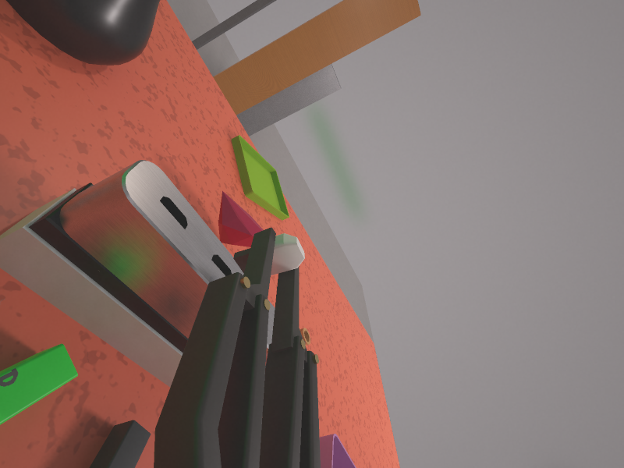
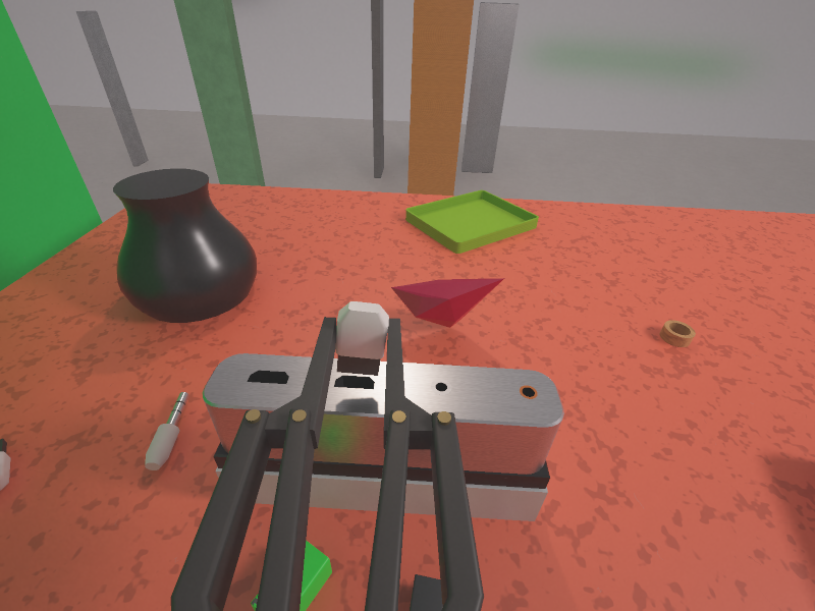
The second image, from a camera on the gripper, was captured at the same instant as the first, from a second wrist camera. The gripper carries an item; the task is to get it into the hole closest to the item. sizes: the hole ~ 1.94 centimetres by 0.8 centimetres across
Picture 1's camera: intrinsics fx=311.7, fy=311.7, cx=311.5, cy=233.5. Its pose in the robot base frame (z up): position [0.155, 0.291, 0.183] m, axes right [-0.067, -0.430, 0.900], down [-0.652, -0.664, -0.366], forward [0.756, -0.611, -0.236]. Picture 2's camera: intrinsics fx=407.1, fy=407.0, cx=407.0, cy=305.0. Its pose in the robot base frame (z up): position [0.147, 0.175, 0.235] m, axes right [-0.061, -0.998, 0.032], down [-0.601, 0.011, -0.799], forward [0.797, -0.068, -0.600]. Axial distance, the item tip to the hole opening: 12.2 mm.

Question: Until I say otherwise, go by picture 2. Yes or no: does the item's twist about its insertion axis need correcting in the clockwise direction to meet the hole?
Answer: Yes
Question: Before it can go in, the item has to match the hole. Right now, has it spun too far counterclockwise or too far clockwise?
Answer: counterclockwise
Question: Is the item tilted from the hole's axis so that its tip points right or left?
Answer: left
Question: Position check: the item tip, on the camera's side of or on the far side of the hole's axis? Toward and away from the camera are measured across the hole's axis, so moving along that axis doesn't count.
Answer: camera's side
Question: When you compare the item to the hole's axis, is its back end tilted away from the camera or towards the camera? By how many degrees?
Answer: towards, 1 degree
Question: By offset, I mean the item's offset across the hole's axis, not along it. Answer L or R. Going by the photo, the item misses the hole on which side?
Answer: R
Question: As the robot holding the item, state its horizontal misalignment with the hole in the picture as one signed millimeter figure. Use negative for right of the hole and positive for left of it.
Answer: -1.9 mm
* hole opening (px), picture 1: (222, 266)
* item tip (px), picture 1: (241, 265)
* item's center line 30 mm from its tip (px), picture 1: (289, 251)
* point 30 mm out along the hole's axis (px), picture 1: (266, 248)
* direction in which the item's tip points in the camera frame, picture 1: [-0.94, 0.28, 0.17]
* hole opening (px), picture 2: (354, 381)
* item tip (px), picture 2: (358, 368)
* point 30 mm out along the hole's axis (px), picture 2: (351, 336)
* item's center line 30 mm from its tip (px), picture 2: (363, 319)
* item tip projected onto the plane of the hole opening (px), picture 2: (359, 385)
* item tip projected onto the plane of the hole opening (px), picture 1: (224, 272)
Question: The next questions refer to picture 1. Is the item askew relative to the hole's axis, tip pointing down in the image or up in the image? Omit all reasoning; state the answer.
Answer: up
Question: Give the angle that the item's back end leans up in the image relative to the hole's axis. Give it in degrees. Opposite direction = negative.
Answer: -5
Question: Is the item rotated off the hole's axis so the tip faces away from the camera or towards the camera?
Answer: towards
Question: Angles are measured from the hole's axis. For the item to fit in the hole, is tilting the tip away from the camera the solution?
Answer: Yes
